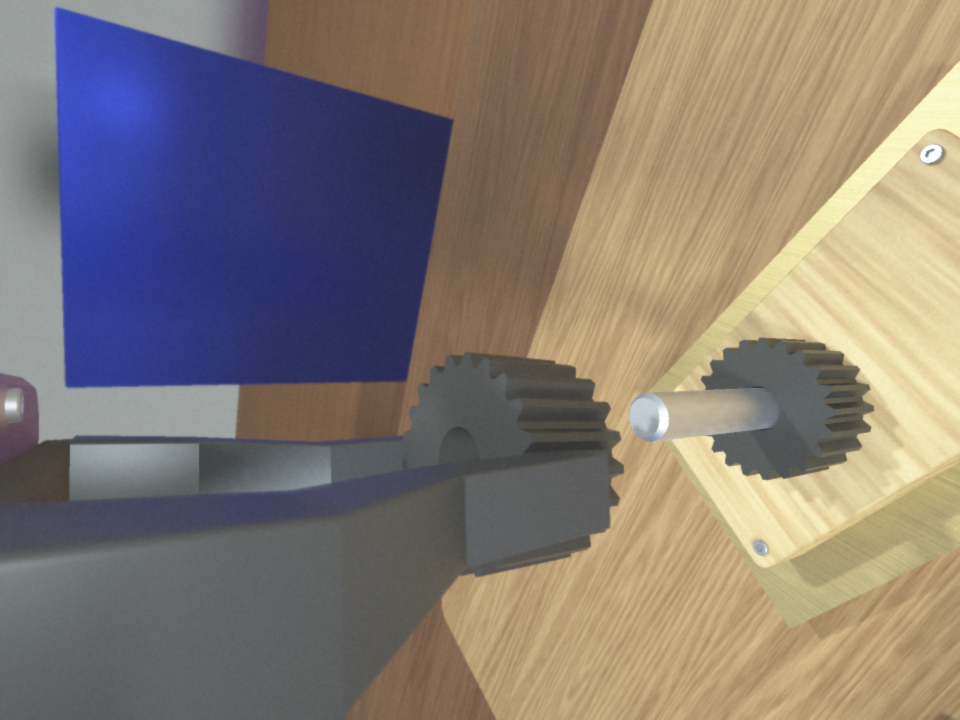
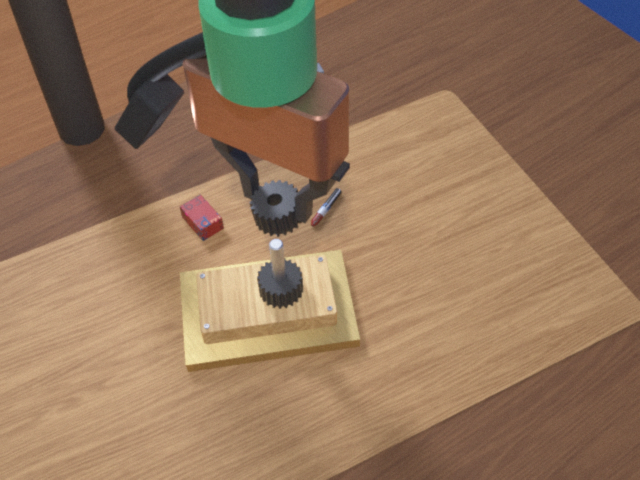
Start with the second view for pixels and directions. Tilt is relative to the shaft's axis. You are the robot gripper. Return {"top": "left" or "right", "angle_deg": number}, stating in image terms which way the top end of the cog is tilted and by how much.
{"top": "left", "angle_deg": 6.2}
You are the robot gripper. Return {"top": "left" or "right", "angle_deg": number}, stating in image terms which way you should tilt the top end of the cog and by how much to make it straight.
{"top": "right", "angle_deg": 6.2}
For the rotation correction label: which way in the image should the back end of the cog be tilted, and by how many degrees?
Right, 6.2°
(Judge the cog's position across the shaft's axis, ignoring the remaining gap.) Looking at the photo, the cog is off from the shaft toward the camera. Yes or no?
No
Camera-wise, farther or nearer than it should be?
Farther
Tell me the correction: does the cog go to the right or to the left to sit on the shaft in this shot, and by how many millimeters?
To the left, 4.9 millimeters
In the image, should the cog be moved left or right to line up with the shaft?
Left
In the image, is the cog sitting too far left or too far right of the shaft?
Right
